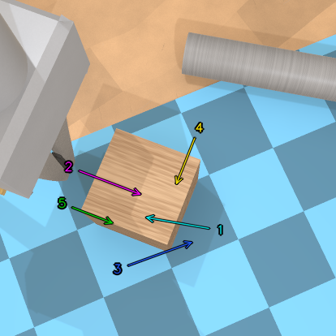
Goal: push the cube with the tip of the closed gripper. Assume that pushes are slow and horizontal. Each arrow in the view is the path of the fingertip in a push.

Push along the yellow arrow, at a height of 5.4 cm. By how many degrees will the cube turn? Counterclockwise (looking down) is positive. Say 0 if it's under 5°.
-26
